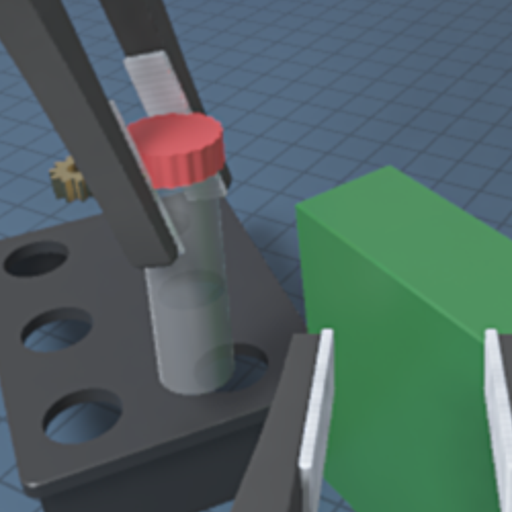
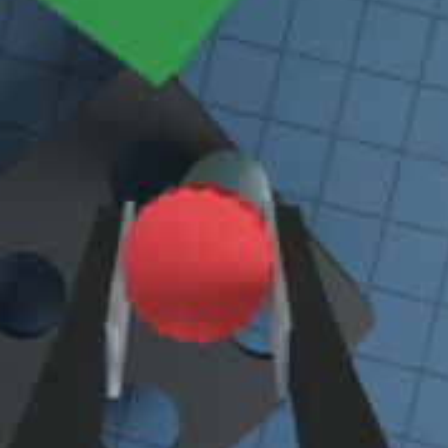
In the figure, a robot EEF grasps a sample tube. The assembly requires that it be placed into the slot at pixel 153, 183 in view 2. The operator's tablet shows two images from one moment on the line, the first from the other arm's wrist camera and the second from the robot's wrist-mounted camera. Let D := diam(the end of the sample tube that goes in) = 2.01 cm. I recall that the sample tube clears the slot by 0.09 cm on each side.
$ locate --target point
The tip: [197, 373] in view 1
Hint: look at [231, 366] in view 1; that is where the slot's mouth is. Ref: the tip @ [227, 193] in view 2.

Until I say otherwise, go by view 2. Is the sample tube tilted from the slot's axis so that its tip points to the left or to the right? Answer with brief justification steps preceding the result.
Tip at [227, 193]
50 mm back along its center line: [207, 237]
If it were straight, that would be at [223, 241]
The difference has a component of 16.1 px to the left
At about 5.43 px/mm, that's 16.1 / 5.43 = 3.0 mm
Its tail end leans asin(3.0 / 50) = 3° that way, so its tip points to the right
Answer: right
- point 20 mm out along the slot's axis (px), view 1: [222, 312]
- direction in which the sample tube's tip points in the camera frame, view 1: [0.01, 0.90, 0.43]
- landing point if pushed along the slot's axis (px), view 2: [228, 183]
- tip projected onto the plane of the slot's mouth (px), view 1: [203, 410]
